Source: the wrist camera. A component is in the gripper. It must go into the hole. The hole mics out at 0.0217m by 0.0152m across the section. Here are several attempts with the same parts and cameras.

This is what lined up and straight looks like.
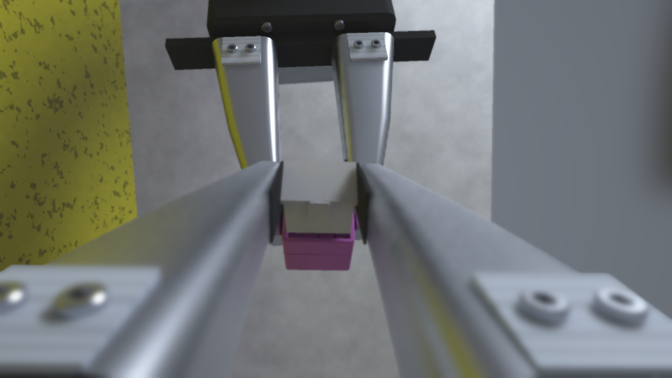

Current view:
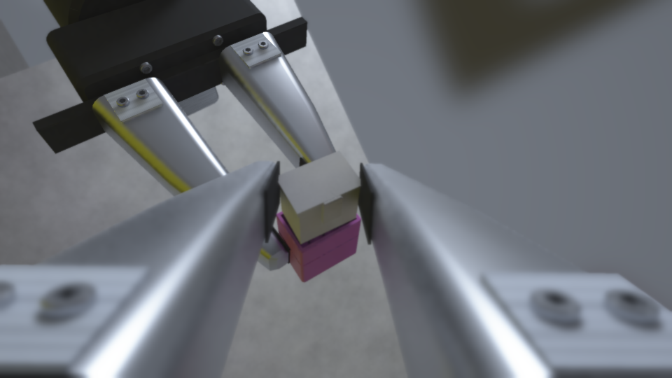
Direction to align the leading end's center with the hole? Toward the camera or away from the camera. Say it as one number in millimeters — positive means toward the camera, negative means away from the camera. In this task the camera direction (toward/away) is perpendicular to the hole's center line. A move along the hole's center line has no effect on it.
0.0
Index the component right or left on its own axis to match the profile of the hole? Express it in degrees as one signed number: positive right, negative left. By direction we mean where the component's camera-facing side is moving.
+3
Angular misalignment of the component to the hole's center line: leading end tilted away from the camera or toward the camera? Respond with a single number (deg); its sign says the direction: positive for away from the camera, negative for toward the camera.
+2
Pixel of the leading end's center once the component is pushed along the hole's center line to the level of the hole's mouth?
[318, 217]

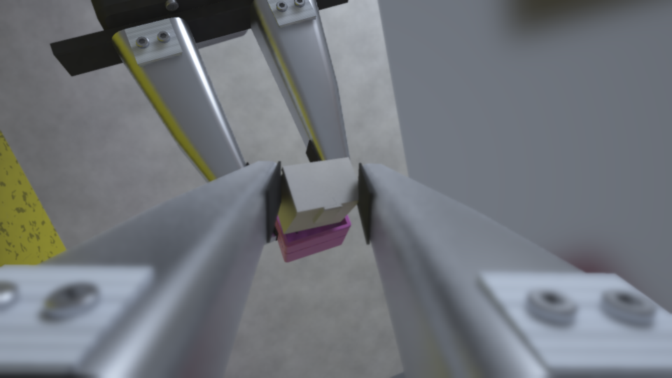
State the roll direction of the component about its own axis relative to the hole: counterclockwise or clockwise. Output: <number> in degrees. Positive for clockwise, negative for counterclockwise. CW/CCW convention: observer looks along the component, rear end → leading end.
+1
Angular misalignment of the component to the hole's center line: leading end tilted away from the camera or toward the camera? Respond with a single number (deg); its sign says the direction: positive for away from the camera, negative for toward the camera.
-6
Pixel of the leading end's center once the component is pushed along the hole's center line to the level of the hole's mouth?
[305, 212]
